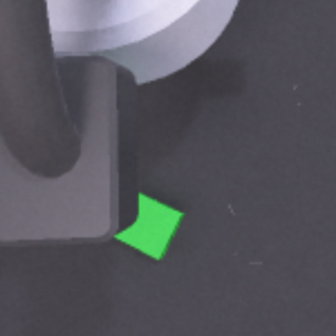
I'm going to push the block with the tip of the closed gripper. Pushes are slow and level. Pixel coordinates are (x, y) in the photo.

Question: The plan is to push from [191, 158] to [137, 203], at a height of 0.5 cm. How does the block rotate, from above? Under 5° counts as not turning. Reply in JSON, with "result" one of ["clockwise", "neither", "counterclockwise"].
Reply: {"result": "counterclockwise"}
